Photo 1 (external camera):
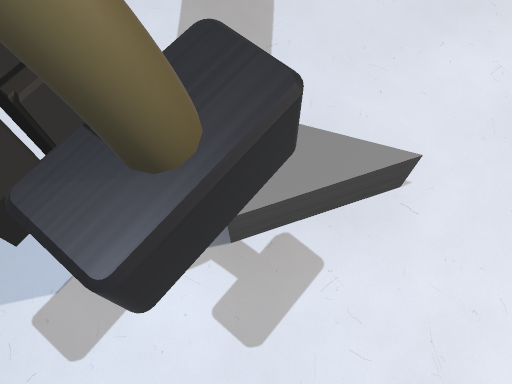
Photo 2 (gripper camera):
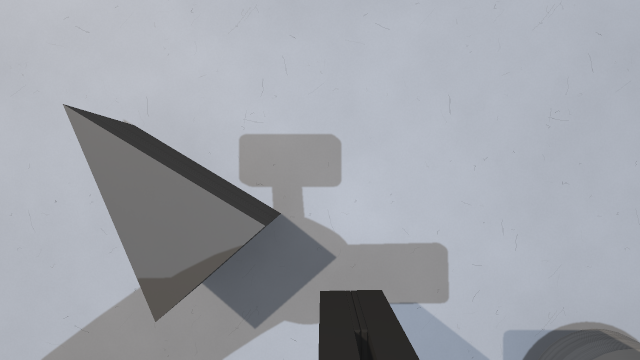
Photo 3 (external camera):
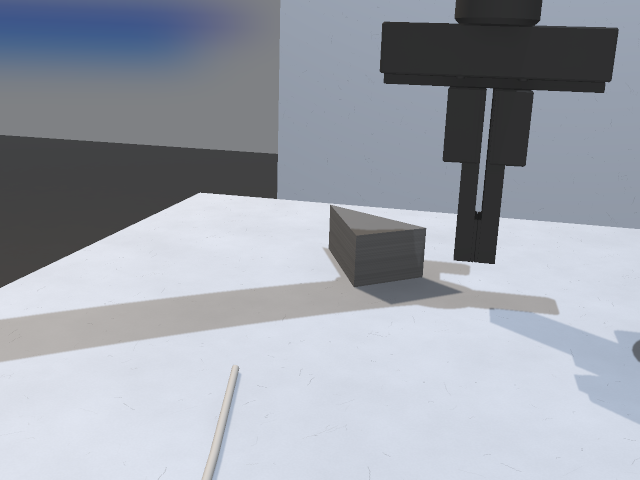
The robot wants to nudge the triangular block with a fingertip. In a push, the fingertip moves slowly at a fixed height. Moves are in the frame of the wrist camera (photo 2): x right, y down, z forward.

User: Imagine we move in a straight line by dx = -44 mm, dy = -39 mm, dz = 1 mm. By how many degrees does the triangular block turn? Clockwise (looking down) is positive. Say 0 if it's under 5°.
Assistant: -22

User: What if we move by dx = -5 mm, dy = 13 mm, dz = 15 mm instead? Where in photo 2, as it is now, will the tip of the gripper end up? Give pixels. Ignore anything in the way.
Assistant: (337, 330)

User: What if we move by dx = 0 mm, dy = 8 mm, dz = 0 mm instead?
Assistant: (351, 339)

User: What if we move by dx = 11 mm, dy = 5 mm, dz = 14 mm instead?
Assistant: (371, 312)

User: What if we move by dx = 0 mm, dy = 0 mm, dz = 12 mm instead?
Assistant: (348, 304)
